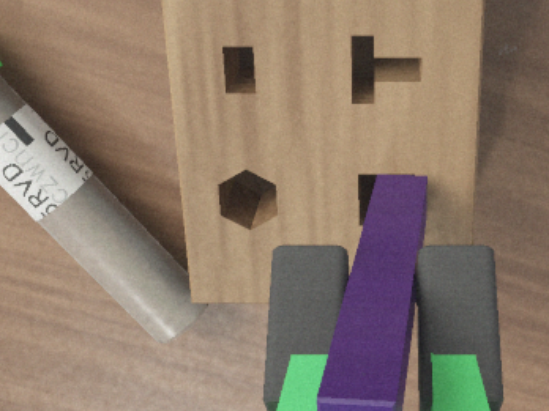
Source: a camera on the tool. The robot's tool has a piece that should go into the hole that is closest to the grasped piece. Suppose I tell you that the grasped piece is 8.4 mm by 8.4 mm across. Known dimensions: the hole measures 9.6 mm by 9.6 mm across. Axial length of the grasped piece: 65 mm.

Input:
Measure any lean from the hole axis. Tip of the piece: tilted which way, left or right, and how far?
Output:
5° to the right
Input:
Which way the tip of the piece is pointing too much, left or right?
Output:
It points too much to the right.
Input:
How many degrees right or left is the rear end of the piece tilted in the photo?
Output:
5° left.
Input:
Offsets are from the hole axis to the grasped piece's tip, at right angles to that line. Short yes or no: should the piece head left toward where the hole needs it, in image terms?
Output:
Yes
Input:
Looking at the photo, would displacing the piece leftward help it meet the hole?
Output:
Yes
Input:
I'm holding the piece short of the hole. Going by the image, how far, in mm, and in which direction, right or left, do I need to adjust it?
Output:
2.7 mm, left
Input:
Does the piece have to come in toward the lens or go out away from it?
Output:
out
